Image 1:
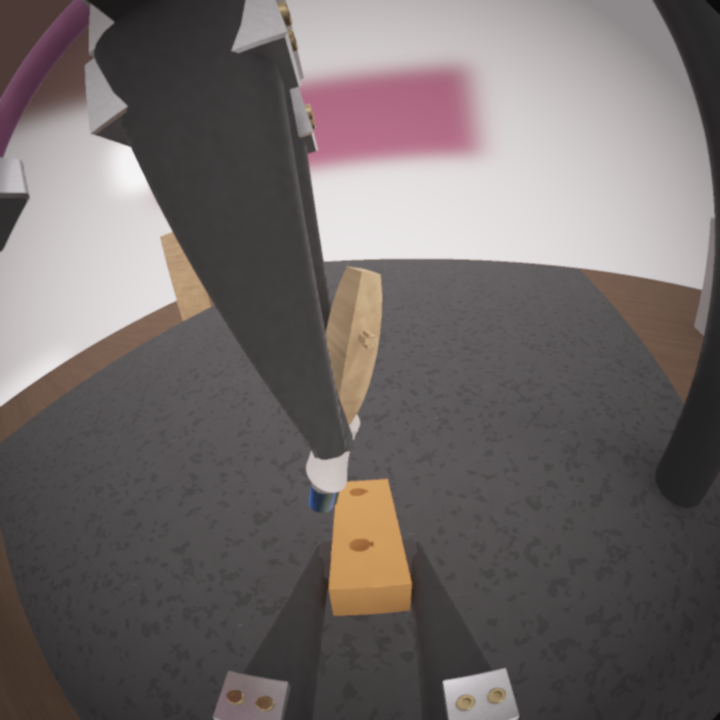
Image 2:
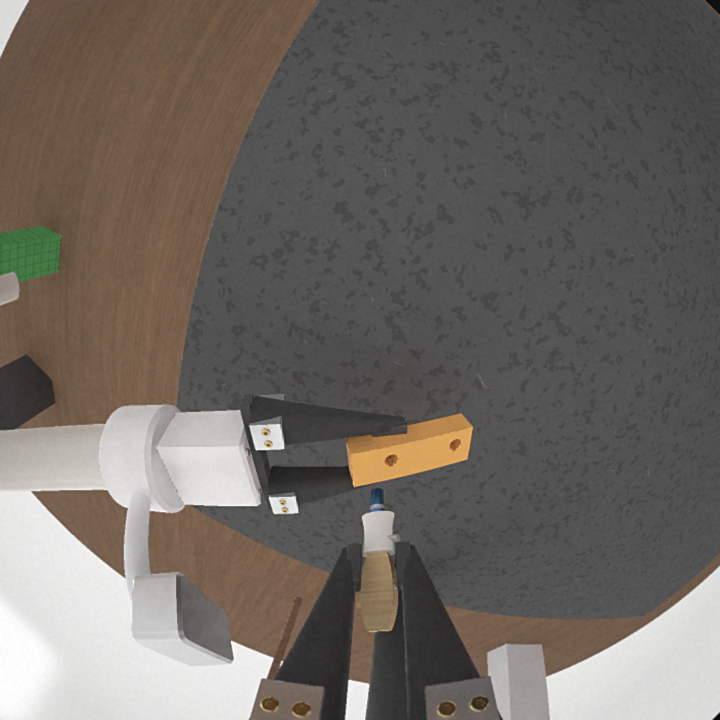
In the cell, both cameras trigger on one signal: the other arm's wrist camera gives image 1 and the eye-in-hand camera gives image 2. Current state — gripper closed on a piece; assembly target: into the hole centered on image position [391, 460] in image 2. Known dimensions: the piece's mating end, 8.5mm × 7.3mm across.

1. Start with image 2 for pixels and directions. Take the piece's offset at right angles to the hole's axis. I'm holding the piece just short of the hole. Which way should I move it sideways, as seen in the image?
Right.

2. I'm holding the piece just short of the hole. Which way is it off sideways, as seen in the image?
Left.

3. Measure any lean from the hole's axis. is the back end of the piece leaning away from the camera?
yes

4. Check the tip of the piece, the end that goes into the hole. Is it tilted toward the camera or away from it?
Toward the camera

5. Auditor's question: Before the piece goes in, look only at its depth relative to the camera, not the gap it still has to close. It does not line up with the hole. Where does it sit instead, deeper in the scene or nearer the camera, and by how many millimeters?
Nearer the camera, 14 mm

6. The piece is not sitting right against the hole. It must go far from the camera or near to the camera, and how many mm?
Far from the camera, by 14 mm.

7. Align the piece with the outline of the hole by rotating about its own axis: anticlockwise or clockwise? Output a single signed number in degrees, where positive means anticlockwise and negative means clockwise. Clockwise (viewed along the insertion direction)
-22

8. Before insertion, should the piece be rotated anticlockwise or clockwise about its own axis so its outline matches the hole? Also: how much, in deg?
Clockwise, 22 degrees

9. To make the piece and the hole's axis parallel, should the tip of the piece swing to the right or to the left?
Left

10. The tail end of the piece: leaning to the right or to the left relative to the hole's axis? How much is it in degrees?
Left, 16 degrees

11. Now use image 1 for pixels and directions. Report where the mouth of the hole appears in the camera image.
[359, 544]

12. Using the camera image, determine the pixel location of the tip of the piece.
[320, 504]

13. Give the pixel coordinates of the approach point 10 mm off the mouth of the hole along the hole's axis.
[358, 525]

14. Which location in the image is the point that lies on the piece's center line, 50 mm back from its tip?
[348, 349]

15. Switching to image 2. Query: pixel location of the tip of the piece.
[377, 491]

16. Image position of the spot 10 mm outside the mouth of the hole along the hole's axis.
[396, 471]

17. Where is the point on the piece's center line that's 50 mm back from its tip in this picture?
[379, 591]

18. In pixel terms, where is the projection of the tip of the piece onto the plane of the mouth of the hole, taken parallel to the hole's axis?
[363, 452]

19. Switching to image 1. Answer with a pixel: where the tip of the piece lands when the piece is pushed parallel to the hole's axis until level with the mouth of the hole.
[330, 573]
